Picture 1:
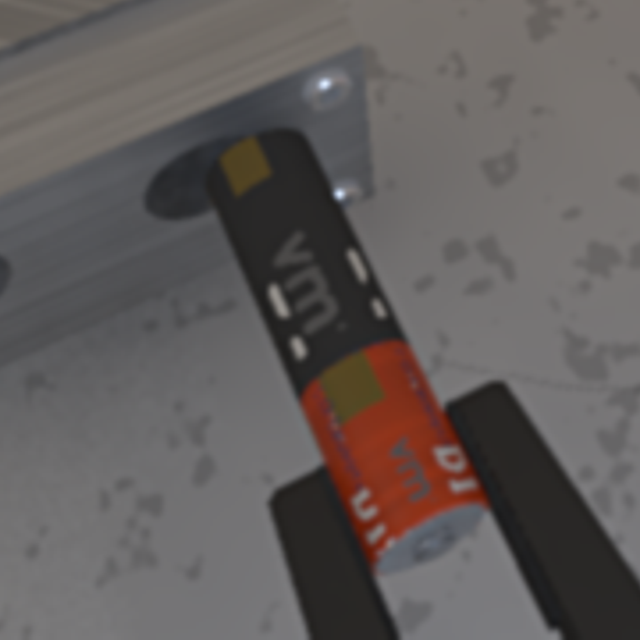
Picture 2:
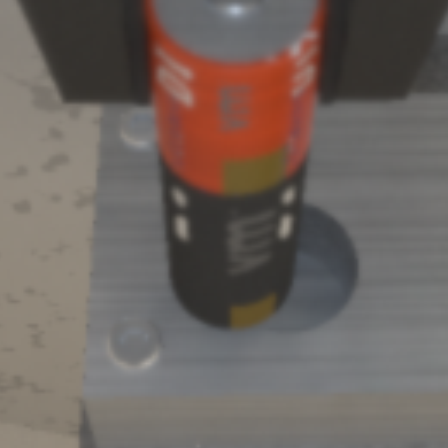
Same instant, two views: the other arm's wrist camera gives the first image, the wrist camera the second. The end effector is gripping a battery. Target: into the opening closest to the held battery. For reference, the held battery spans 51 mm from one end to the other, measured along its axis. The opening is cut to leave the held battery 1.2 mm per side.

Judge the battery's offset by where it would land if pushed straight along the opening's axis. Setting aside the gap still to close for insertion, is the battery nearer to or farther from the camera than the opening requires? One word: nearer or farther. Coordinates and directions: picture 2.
nearer
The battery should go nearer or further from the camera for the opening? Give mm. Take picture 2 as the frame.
Further, 2.1 mm.
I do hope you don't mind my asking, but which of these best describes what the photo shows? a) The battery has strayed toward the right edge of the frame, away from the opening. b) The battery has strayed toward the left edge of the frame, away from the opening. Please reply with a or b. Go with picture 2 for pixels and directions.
b
